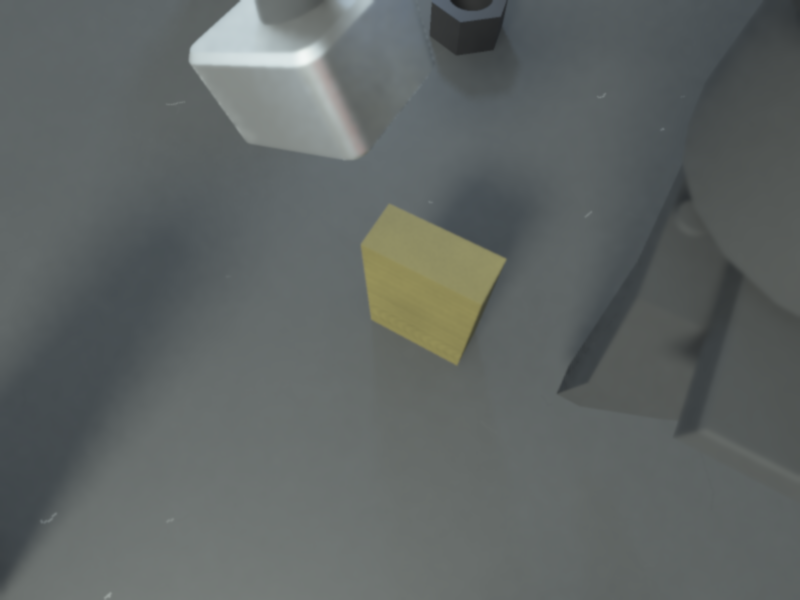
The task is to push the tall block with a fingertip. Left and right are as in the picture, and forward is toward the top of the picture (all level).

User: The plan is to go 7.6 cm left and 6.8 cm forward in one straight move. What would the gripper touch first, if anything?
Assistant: The tall block
